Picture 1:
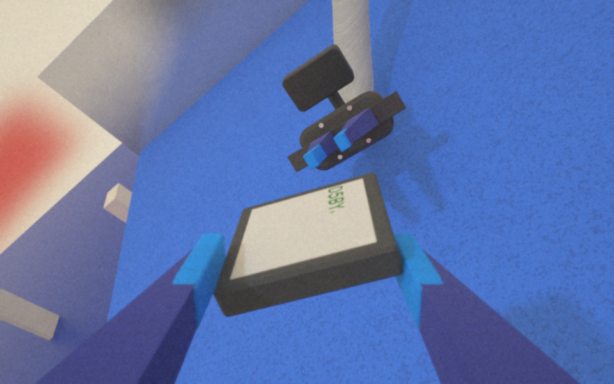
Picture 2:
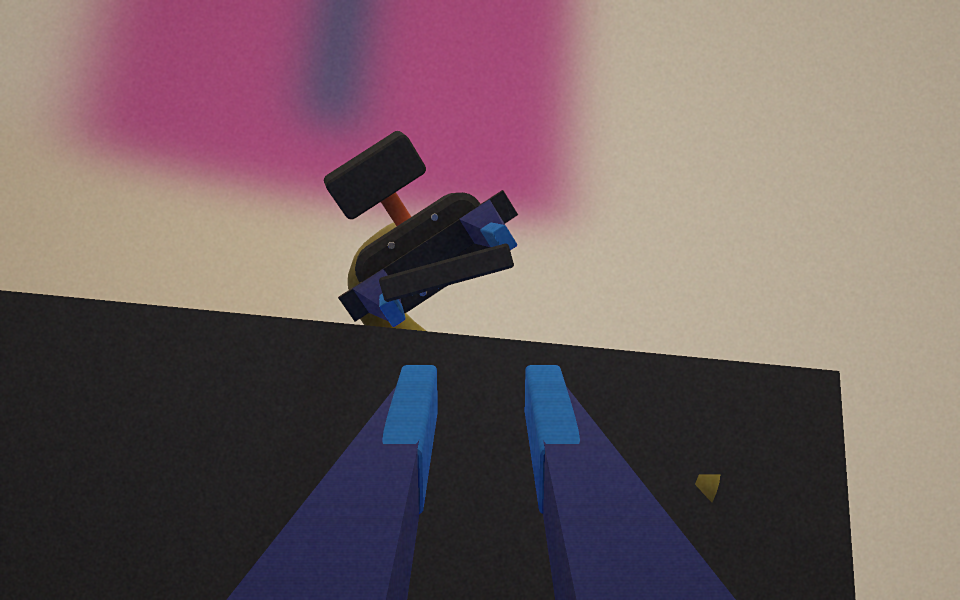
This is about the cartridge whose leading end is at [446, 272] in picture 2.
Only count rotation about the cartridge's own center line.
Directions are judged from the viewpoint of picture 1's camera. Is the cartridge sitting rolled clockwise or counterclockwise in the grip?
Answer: counterclockwise
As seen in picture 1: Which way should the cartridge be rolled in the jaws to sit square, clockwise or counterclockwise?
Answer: clockwise
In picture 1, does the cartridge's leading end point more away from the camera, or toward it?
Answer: away
